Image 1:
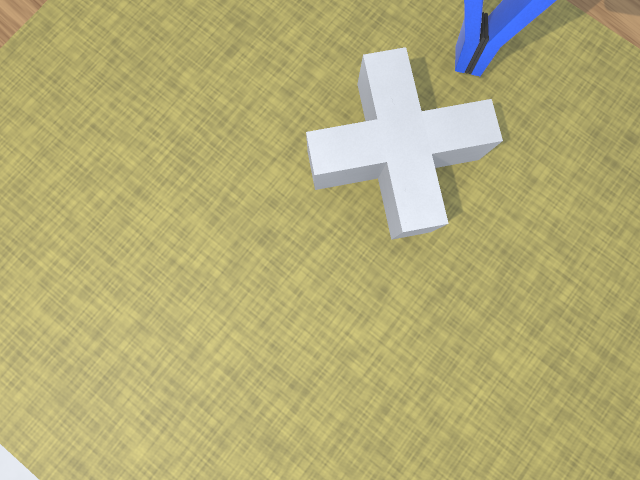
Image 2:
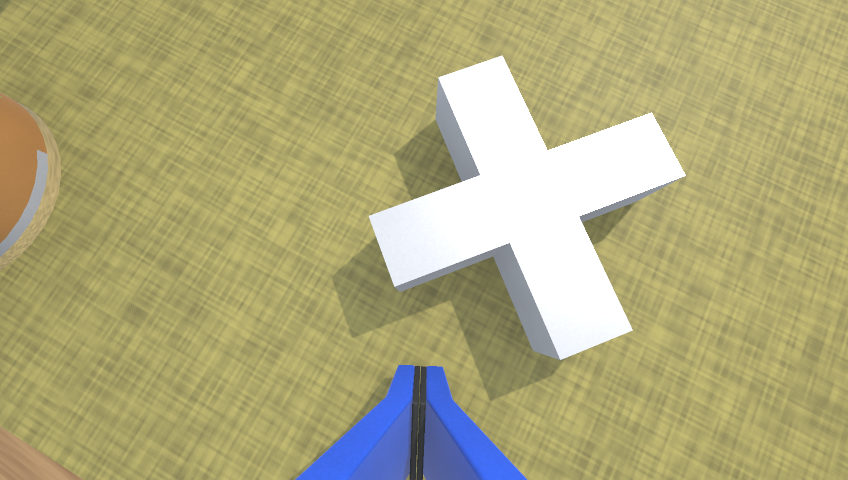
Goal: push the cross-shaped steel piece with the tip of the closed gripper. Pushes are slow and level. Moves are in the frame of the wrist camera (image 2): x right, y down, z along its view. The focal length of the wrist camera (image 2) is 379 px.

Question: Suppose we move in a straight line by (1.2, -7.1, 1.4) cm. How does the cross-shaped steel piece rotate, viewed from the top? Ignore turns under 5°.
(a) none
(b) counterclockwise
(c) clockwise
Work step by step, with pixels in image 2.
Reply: The push goes from (419, 400) to (455, 179).
In image 2, it goes mostly up.
The center of mass is at (518, 207). Projected to the push's height, it's at (512, 214).
The push's line passes left of the center of mass.
Pushing up, left of the center of mass, turns it clockwise.
Answer: c

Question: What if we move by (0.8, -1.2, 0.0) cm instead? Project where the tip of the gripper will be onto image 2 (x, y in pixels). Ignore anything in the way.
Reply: (446, 362)
